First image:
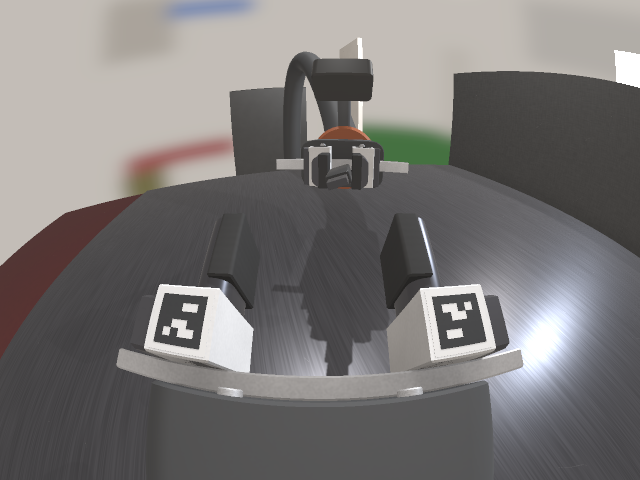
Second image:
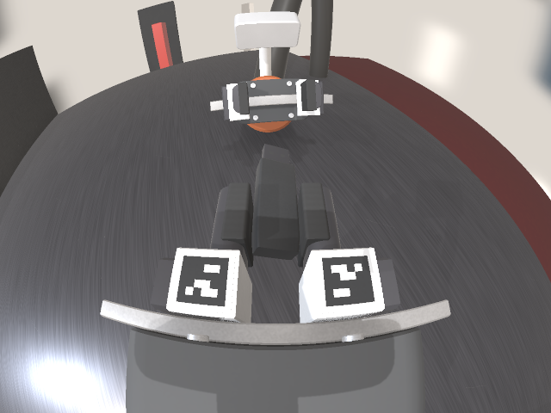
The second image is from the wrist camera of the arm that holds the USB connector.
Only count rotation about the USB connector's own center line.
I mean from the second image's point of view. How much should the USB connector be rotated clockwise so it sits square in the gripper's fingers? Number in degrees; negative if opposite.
-18.5
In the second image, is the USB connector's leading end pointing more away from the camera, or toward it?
away
